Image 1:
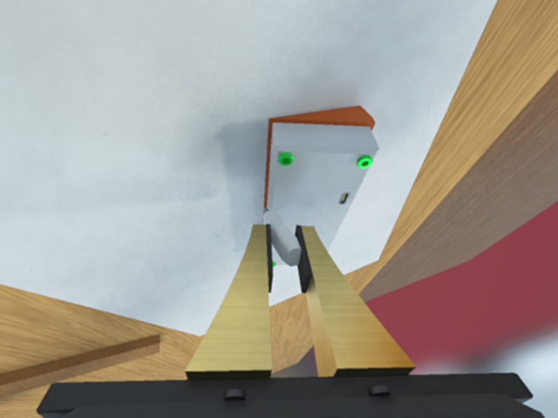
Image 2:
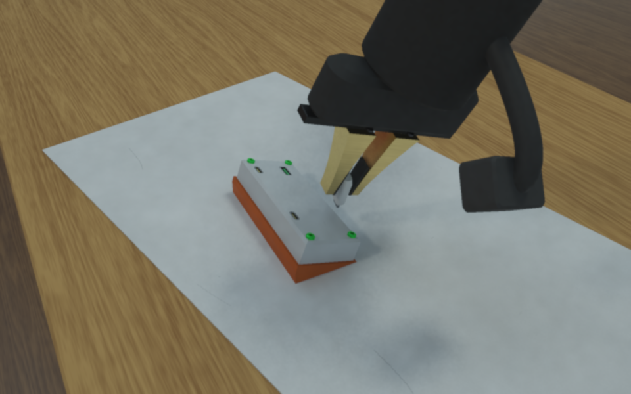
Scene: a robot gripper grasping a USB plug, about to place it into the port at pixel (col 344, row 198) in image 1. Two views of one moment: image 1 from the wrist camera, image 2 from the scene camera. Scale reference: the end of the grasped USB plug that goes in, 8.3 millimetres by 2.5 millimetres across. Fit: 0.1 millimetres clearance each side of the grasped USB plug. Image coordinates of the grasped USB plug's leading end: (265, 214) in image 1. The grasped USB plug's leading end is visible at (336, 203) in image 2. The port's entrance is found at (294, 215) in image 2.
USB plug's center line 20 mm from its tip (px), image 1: (279, 235)
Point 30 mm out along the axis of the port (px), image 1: (357, 249)
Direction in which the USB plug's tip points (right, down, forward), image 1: [-0.36, -0.46, 0.81]
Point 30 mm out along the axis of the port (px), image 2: (307, 179)
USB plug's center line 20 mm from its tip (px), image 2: (341, 188)
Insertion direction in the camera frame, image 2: [-0.30, 0.84, 0.45]
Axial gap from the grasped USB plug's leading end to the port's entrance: 3.6 mm
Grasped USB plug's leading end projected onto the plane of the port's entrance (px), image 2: (334, 207)
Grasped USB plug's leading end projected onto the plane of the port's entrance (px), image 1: (265, 208)

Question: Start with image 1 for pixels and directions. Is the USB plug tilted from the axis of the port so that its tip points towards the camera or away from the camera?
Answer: Away

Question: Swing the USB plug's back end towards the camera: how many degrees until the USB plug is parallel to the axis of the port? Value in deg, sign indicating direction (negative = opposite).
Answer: -17

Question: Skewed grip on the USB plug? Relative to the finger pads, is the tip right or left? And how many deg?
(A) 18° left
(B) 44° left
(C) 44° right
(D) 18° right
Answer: A

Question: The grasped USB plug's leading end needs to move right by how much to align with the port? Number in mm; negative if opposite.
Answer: 42.1

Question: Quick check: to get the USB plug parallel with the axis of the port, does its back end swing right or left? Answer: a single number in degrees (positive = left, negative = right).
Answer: 23

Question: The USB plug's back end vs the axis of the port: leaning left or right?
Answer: Right
